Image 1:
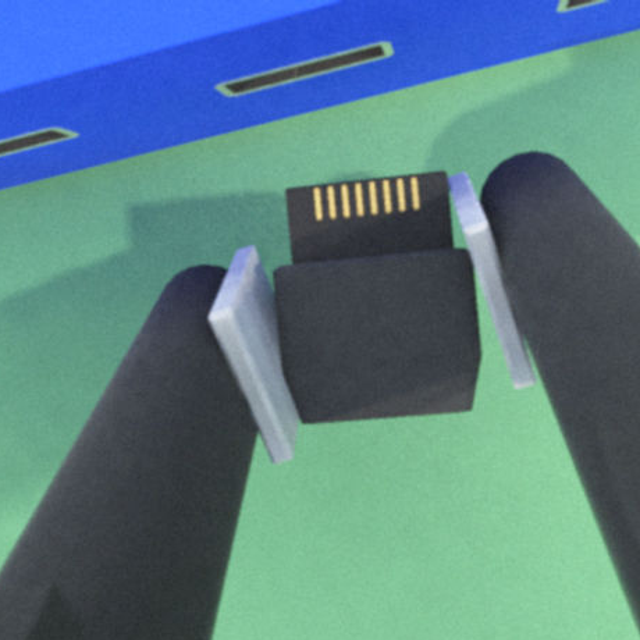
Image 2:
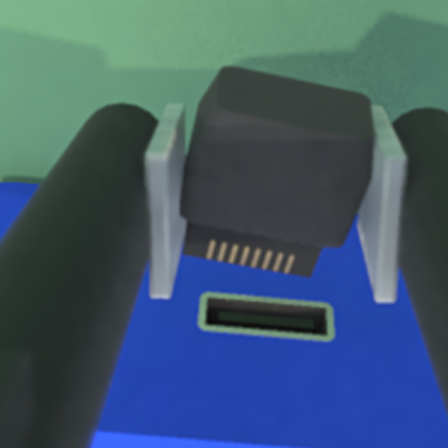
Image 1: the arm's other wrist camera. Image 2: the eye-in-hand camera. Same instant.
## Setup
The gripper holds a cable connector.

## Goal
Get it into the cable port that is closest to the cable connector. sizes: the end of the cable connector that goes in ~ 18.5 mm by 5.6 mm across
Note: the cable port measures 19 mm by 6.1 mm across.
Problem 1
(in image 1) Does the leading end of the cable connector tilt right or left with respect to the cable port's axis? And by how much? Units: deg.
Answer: right, 7°
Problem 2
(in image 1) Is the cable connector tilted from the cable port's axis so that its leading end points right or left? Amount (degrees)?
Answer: right, 7°
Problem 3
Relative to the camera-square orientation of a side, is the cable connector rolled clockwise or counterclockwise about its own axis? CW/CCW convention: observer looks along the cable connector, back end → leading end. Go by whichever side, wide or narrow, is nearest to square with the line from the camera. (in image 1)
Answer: counterclockwise
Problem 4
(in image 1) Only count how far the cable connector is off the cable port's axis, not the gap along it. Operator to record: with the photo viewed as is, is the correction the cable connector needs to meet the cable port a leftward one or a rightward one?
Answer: Leftward
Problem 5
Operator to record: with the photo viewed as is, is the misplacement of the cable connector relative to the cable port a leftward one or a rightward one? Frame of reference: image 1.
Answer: Rightward
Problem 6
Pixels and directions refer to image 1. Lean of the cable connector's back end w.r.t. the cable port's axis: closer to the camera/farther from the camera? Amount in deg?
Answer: closer, 1°
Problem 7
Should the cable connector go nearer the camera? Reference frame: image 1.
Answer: No
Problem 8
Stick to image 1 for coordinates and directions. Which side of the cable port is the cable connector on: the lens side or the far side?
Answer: the lens side
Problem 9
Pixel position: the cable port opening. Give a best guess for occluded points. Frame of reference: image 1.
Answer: (305, 69)
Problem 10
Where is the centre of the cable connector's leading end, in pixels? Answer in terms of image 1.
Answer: (367, 181)
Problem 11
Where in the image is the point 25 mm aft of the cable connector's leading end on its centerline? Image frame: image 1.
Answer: (387, 396)
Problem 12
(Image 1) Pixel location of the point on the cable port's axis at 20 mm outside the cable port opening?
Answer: (342, 235)
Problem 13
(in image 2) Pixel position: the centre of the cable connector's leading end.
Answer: (247, 253)
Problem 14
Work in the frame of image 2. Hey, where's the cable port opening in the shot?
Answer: (266, 316)
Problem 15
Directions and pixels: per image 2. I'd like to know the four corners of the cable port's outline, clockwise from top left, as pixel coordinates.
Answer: (206, 296), (326, 307), (328, 336), (204, 325)
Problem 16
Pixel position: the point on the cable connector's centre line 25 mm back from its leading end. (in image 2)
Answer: (292, 115)
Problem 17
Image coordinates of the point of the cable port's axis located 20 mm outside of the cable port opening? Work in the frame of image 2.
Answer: (283, 219)
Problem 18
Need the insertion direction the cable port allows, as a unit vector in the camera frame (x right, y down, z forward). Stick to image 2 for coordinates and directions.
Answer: [-0.10, 0.75, 0.65]
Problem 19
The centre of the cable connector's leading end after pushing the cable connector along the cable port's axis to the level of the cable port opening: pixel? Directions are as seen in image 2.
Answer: (237, 323)
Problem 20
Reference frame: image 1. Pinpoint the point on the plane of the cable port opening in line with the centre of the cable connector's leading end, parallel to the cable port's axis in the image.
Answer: (339, 57)
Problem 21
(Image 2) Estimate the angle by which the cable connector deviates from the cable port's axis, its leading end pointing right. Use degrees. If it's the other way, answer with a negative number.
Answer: -7
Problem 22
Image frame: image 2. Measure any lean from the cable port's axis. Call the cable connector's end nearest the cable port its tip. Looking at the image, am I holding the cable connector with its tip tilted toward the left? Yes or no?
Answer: Yes
